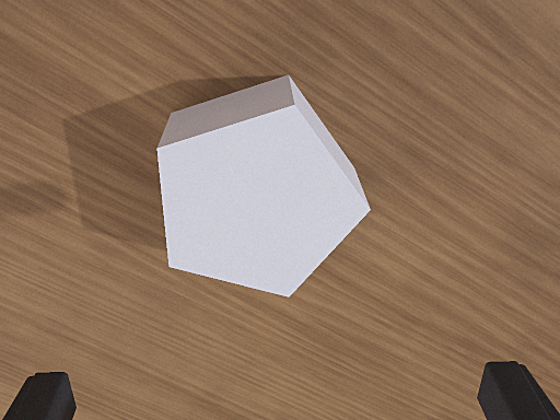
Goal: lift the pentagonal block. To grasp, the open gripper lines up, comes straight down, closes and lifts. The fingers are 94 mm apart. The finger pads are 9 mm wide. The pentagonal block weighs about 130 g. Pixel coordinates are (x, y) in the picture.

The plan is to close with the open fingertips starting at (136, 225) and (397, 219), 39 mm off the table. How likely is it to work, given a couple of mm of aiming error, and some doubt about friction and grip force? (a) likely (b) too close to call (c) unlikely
c
